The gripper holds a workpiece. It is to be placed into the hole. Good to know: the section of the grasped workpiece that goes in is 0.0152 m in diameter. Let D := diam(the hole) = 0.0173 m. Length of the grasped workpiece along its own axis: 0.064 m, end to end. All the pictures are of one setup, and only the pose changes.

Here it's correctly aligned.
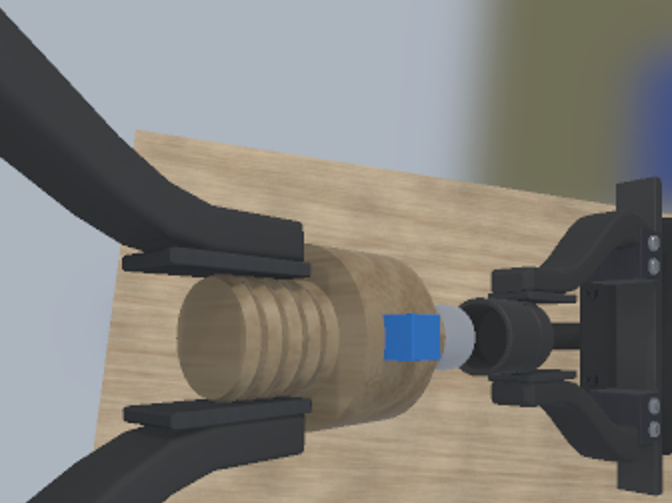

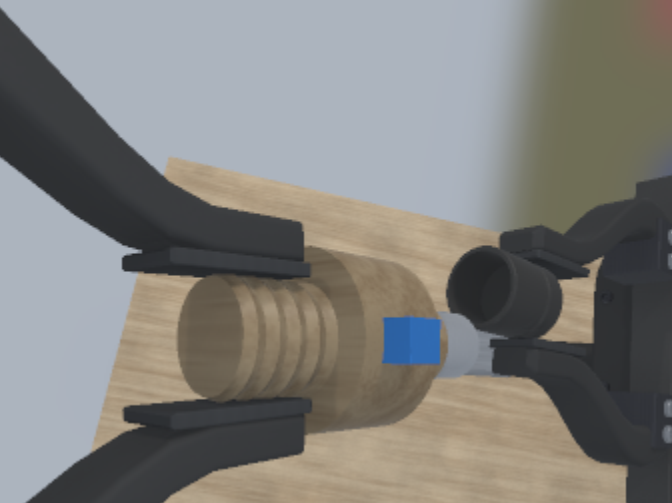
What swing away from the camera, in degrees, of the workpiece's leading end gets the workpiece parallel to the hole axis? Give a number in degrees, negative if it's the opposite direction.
-1

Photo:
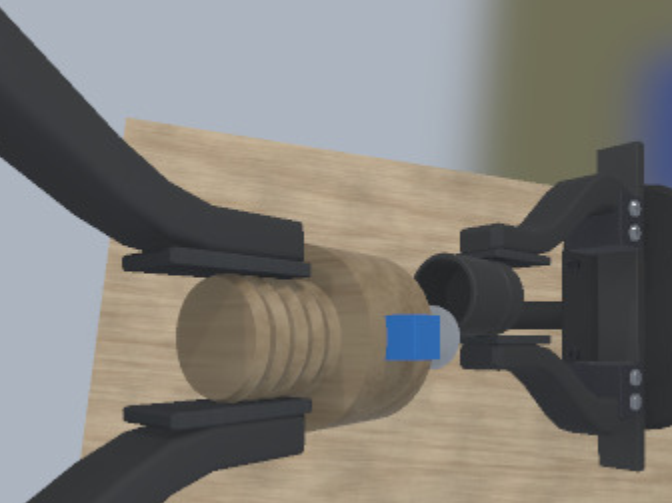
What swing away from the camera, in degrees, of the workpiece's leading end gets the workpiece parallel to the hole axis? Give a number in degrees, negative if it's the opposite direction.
-5
